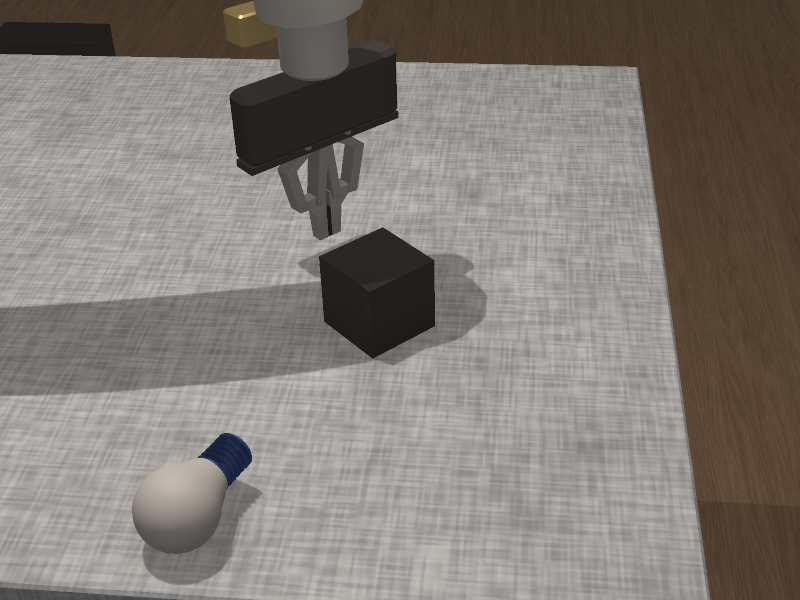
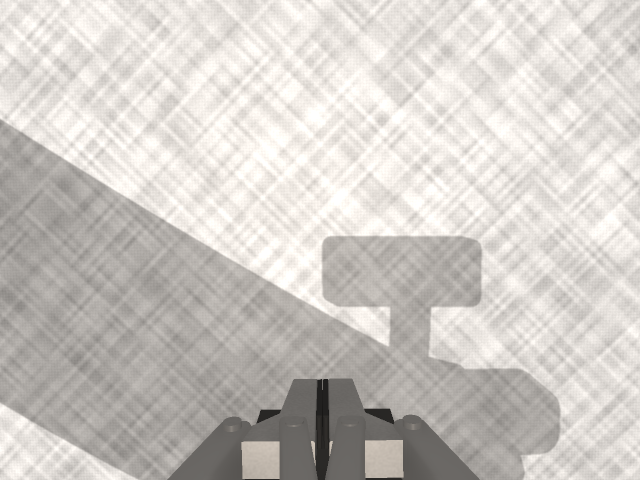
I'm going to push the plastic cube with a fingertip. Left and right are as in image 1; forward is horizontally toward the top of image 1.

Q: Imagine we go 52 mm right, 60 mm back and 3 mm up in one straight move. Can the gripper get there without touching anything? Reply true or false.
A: false
